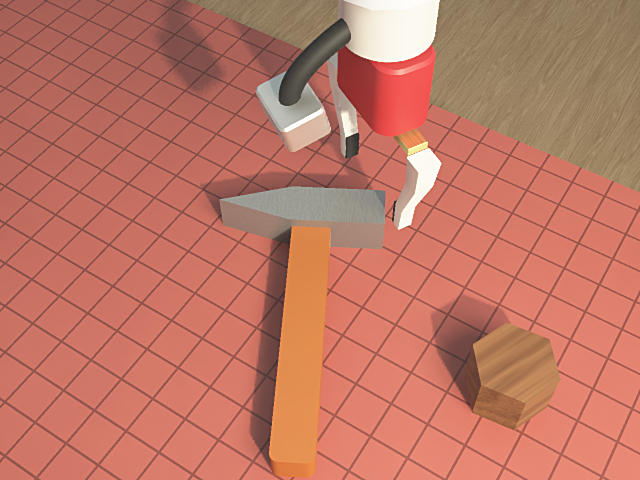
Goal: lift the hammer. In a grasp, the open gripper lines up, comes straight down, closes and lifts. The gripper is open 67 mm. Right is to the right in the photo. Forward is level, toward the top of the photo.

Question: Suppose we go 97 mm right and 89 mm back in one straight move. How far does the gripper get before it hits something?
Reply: All the way
